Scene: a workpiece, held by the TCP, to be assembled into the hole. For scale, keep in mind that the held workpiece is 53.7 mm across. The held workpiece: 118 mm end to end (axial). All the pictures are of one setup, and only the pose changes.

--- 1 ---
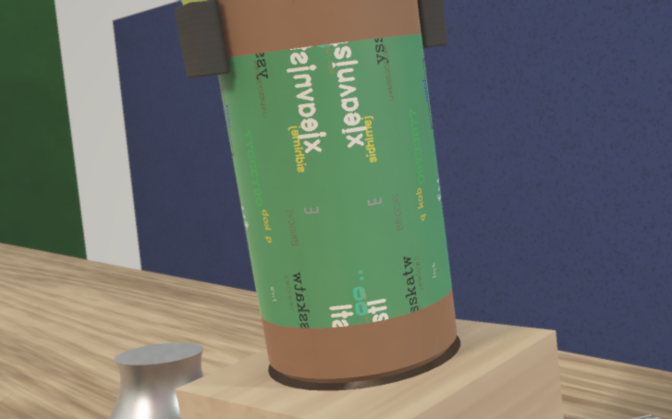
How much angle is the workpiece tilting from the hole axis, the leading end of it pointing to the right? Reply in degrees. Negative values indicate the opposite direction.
0
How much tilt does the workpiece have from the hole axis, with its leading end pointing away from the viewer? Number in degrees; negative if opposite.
0
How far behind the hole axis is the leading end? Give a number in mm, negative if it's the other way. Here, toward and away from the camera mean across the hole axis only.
0.0
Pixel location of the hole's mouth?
[364, 353]
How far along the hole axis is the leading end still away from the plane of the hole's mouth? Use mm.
1.0 mm

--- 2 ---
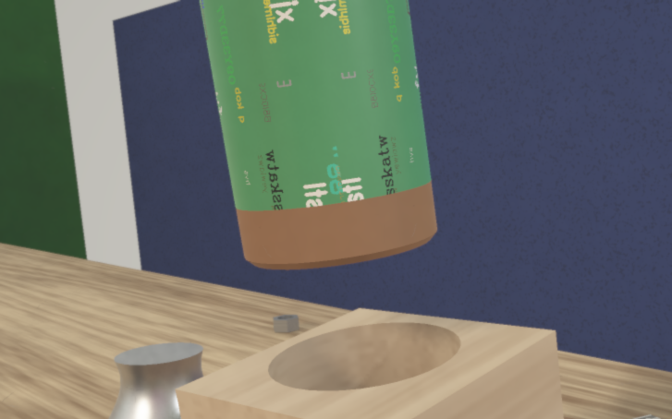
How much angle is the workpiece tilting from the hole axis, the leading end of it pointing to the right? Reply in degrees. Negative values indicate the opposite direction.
0
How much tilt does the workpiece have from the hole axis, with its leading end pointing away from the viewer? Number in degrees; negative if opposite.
-2
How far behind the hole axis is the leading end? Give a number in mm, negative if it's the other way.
2.0
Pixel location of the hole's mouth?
[364, 353]
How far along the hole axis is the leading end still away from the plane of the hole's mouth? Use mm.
30.7 mm

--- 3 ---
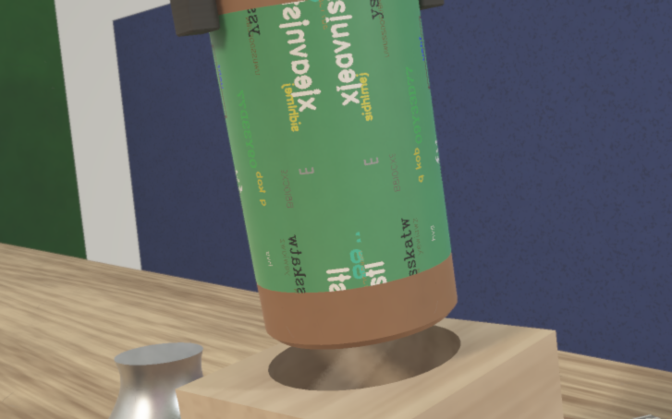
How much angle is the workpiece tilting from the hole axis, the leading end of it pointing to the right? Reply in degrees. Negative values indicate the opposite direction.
1
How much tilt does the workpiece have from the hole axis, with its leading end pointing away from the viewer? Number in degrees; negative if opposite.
0
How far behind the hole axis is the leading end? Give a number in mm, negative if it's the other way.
-2.6
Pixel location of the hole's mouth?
[364, 353]
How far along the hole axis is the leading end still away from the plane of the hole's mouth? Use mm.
11.3 mm

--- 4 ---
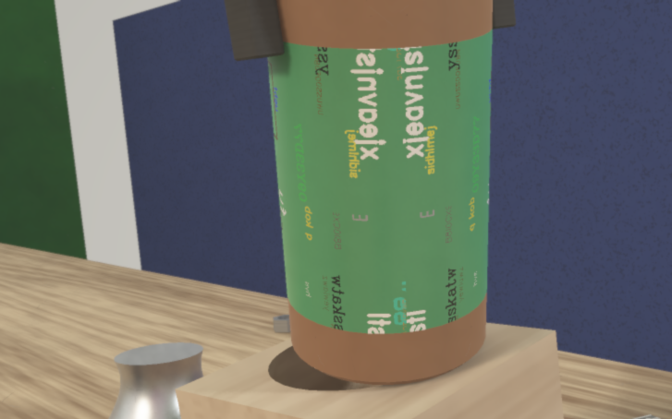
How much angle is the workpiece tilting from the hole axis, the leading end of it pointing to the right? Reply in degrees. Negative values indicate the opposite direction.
-5
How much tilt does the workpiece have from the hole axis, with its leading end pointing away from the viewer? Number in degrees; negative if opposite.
11
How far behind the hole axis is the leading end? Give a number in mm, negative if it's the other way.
-5.8
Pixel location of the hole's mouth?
[364, 353]
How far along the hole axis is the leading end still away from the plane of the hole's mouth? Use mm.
5.4 mm
